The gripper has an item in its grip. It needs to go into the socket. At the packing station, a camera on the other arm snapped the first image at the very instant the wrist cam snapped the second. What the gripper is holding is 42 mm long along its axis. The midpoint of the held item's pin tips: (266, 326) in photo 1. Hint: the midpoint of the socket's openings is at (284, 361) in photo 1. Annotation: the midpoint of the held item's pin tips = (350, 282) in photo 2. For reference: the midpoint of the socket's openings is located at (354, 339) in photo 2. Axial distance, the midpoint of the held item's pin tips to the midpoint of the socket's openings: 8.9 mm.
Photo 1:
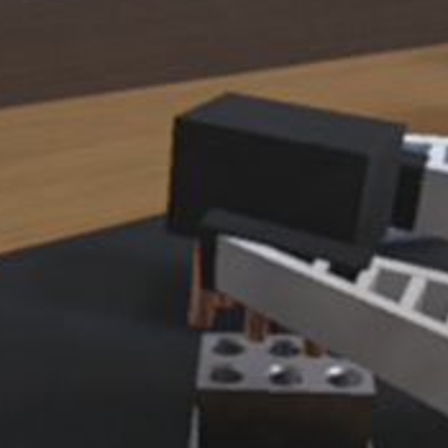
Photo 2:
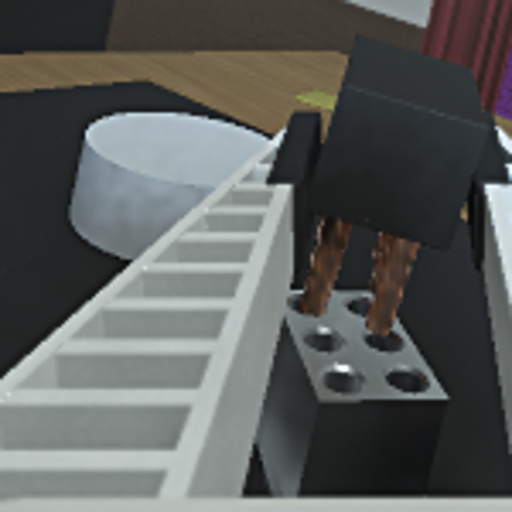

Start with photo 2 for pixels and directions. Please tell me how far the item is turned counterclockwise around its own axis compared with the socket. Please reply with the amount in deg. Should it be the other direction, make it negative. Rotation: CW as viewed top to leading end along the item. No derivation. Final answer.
-21
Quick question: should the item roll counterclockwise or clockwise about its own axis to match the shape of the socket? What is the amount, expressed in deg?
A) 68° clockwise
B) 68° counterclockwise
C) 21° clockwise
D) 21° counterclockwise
D
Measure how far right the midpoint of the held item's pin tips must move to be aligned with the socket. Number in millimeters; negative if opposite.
3.2
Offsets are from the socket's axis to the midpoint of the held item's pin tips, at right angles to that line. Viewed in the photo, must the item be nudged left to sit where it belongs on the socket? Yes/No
No
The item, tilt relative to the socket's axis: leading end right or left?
Left
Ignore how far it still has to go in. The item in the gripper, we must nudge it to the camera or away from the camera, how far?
To the camera, 3.1 mm.
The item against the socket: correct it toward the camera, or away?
toward the camera
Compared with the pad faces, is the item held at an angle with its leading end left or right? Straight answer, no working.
Left
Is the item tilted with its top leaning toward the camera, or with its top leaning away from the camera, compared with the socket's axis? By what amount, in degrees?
Toward, 3°
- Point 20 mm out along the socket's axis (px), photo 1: (289, 274)
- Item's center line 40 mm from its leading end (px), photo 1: (290, 132)
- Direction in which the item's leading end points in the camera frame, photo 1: [-0.07, 0.87, 0.49]
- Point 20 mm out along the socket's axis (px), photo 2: (378, 238)
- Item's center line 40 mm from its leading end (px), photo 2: (411, 87)
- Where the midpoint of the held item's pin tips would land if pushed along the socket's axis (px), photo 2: (339, 326)
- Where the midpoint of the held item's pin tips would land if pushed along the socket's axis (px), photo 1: (264, 364)
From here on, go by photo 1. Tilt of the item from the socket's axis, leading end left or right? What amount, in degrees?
Left, 5°
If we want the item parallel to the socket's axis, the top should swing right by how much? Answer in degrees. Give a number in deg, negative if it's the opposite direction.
-5
